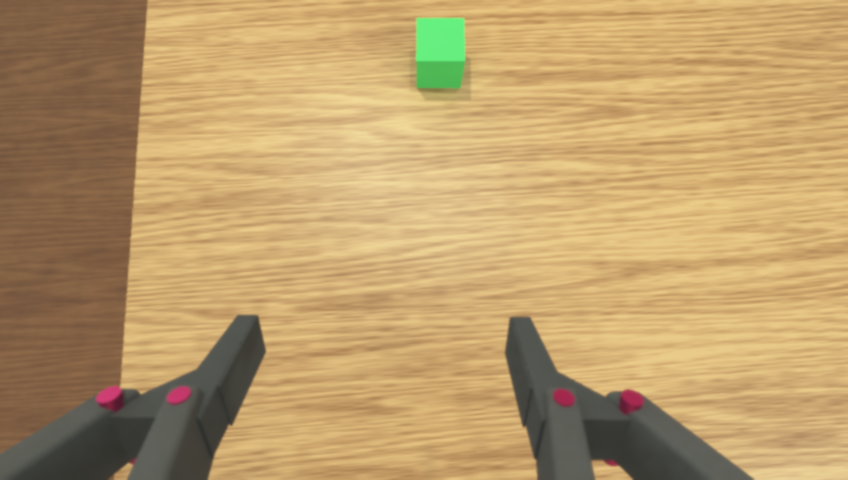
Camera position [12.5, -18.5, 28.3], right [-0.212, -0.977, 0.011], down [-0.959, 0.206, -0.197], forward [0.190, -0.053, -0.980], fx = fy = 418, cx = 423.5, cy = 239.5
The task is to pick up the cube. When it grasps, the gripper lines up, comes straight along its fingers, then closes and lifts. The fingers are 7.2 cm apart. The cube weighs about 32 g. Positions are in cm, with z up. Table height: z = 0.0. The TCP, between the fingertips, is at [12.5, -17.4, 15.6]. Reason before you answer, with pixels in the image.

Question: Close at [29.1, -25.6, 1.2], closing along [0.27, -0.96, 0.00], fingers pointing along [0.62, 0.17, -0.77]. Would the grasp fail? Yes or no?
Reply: Open fingertips: [423, 94] and [510, 52]
Their height above the table: 1.2 cm
Way in: clear.
The fingers overlap it by 1.1 cm from their tips.
They meet a corner or a slope.
That's too steep for friction to hold.
Answer: Yes
